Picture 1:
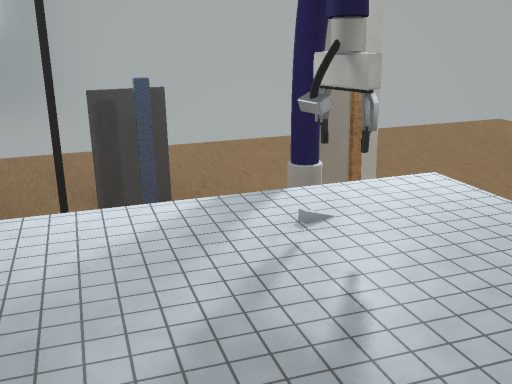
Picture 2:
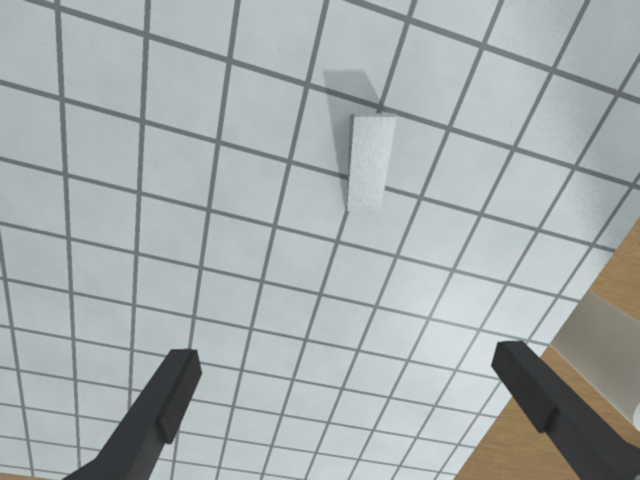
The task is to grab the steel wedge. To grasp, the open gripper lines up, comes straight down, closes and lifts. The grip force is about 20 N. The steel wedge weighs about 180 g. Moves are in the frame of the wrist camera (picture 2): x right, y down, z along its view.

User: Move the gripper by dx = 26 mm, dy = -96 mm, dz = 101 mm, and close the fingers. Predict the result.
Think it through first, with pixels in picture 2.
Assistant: Open fingertips: (300, 155) and (444, 153)
Their height above the table: 8 mm
Way in: clear.
The fingers overlap it by 10 mm from their tips.
Width at the pads: 24 mm
Once gripped, the pads press on it head-on.
Weight: about 180 g
Center of mass: (368, 153), 1 mm horizontally from the middle of where it's gripped
The pads can hold that.
Answer: It's held firmly, and lifts cleanly.

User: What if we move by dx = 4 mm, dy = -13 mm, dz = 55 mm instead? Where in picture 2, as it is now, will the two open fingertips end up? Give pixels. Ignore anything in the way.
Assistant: (252, 292) and (439, 288)

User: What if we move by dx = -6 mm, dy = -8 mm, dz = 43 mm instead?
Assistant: (223, 307) and (427, 303)
